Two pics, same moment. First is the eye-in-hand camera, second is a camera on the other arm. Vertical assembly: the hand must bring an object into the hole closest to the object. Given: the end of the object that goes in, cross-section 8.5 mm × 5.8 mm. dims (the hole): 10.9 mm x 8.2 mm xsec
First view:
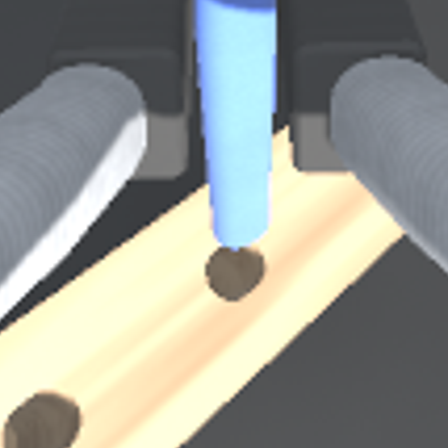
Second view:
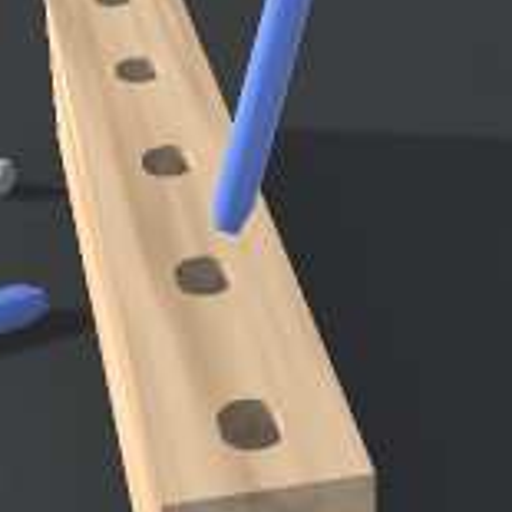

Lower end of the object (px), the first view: (241, 235)
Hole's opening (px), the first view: (235, 268)
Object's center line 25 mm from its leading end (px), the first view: (239, 160)
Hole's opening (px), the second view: (203, 275)
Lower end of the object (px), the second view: (226, 229)
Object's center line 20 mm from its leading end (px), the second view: (262, 97)
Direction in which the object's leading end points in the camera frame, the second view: [-0.26, 0.96, 0.09]
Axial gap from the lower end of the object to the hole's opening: 7 mm
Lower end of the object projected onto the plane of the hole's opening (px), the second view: (228, 272)
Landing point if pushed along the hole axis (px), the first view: (221, 247)
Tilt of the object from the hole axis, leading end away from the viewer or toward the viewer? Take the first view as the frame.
Away
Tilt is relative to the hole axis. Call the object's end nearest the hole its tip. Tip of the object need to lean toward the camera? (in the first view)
Yes
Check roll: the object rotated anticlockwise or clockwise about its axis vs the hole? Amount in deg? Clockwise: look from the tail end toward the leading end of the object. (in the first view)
21° clockwise
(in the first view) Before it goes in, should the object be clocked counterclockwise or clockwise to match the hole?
counterclockwise
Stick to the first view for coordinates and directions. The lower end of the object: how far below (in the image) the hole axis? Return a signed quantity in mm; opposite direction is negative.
-4
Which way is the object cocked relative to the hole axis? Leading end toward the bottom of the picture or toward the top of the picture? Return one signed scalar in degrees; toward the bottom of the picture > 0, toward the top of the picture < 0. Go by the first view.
18
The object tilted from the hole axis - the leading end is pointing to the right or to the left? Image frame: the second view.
Left
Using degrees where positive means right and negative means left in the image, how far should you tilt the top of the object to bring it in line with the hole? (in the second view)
-18°
